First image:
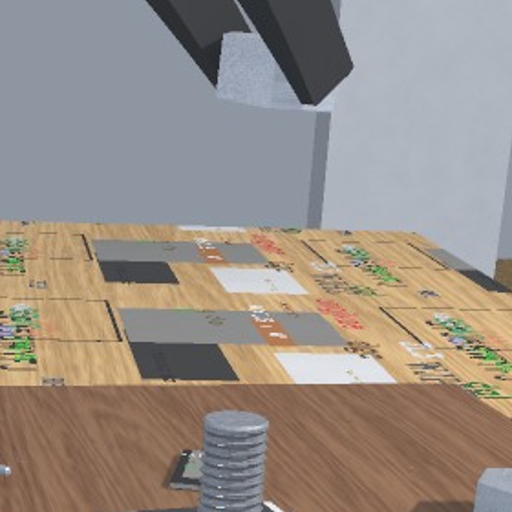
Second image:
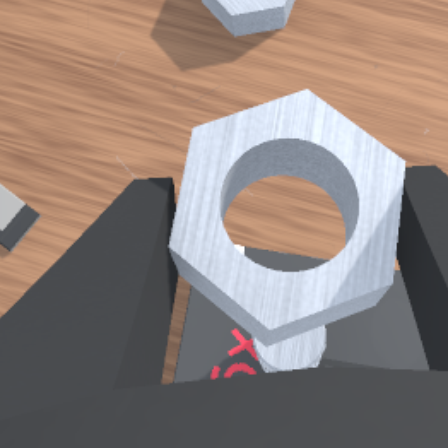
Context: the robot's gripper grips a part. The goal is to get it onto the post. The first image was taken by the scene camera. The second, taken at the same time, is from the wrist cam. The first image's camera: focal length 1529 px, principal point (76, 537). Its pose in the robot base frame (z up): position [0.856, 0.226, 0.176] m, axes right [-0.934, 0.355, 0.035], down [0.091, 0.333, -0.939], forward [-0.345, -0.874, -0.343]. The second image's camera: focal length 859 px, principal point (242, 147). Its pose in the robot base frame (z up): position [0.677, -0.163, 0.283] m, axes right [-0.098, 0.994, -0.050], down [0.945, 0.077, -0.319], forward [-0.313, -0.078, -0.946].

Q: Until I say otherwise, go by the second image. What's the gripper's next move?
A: Tilt the part's upper end 3° left and 2° down in the image, pivoting on its lower end. Move the part 0.9 mm right and 6.3 mm down in the image. Then slide it straight on.
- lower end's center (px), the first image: (276, 103)
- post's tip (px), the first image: (236, 418)
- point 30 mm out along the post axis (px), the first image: (243, 318)
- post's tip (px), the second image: (288, 334)
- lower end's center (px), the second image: (283, 233)
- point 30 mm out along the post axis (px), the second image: (289, 319)
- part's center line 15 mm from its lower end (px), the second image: (288, 207)
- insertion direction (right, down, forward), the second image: [0.05, 0.32, 0.95]
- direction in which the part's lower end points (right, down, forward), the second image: [0.00, 0.36, 0.93]
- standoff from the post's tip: 90.2 mm
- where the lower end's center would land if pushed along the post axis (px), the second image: (285, 310)
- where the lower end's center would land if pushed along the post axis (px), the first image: (252, 416)
